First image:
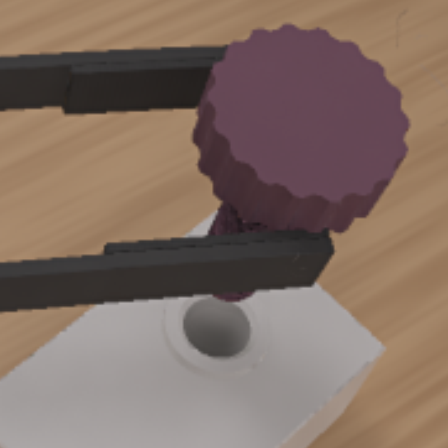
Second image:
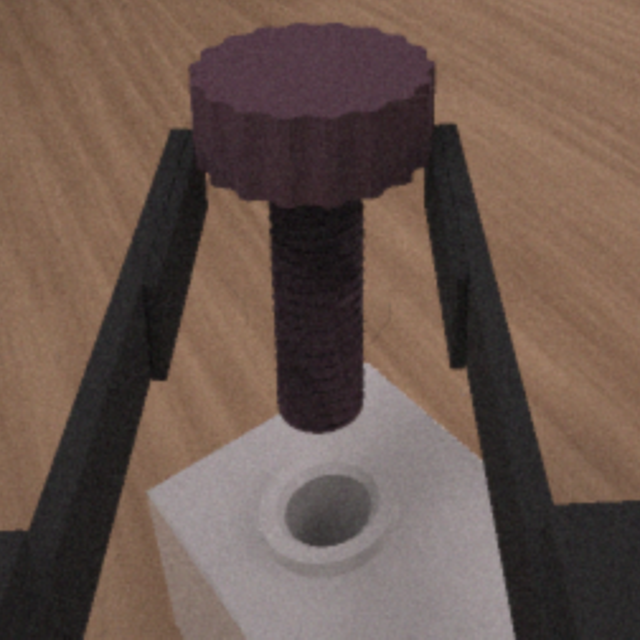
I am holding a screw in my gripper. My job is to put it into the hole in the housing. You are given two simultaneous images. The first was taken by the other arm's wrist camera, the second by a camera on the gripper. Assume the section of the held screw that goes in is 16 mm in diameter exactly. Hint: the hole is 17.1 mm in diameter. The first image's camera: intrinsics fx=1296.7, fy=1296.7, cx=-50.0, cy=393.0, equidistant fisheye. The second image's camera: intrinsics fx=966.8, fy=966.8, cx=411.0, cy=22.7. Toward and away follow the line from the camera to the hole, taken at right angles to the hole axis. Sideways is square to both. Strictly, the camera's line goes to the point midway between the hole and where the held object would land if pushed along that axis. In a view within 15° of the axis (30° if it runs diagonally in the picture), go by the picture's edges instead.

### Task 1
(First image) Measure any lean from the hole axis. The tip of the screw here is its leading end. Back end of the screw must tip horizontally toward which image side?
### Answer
Left

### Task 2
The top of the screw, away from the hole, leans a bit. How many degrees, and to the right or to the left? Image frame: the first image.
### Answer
3° to the right

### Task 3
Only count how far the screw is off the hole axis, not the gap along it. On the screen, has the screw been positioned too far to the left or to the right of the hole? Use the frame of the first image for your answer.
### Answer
It has been positioned too far to the left.

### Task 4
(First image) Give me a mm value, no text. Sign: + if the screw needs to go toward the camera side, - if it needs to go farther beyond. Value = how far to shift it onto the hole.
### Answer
-3.7

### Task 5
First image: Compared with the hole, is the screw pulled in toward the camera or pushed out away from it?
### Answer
Pulled in

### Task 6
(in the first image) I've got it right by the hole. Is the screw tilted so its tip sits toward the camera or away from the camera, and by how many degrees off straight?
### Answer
Tip away from the camera, 4°

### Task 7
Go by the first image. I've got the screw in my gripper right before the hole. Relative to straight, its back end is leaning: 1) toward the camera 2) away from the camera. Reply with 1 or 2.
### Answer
1

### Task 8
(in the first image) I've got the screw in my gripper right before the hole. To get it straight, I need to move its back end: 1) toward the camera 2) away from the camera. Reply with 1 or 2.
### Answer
2
